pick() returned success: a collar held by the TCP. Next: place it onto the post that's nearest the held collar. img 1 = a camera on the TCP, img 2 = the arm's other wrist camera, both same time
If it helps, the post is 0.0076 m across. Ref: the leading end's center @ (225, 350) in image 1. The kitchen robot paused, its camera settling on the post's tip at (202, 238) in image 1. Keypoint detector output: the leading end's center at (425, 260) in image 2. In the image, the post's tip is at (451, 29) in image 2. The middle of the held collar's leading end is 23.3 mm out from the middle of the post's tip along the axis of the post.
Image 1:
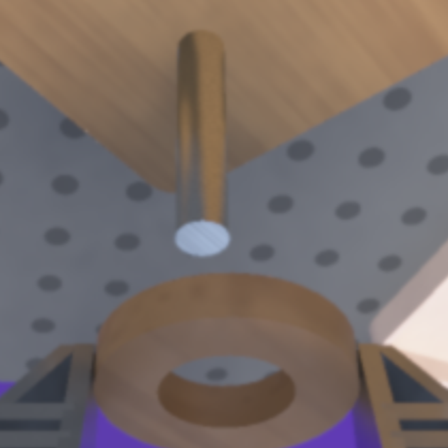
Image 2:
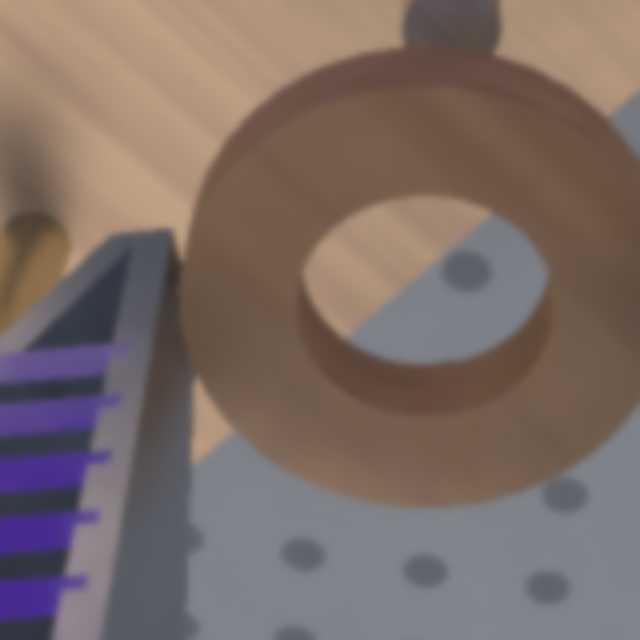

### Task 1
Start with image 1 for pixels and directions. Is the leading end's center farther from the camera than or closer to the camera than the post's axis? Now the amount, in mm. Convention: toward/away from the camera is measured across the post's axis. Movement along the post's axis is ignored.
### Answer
Closer, 6 mm
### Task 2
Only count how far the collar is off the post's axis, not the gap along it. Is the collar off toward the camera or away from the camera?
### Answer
toward the camera
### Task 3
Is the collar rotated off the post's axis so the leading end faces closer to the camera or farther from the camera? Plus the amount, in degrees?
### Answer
0.0°
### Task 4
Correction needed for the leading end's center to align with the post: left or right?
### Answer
Left
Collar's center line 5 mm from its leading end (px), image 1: (226, 384)
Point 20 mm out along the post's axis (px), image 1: (203, 356)
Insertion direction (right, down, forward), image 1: [0.00, -0.83, 0.56]
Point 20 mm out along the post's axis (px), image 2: (454, 148)
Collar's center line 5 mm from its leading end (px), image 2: (425, 298)
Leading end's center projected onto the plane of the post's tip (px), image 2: (425, 109)
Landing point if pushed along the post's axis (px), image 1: (222, 208)
